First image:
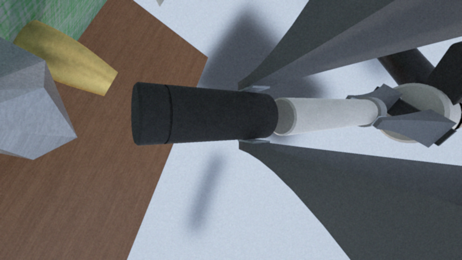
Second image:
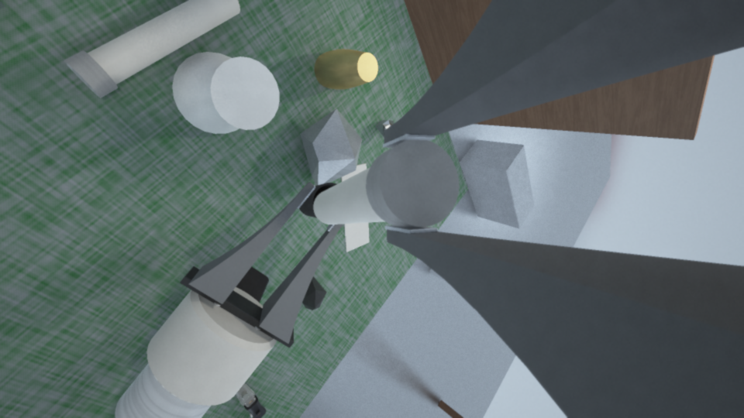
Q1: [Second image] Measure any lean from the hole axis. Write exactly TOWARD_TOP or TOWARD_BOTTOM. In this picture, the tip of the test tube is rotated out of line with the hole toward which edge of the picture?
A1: TOWARD_BOTTOM

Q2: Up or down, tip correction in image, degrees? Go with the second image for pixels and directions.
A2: Up 4°

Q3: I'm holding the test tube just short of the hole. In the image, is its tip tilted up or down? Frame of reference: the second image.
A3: Down

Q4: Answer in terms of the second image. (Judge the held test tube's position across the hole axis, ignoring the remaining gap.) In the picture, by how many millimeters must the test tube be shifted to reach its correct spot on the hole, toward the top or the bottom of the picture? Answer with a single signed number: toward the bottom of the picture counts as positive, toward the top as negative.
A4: -4.1 mm

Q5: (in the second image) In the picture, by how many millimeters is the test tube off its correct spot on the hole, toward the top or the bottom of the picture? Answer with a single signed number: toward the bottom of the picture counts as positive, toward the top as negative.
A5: +4.1 mm

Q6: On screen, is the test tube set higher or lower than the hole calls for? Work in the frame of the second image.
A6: lower

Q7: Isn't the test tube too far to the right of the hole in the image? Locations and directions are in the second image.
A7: No
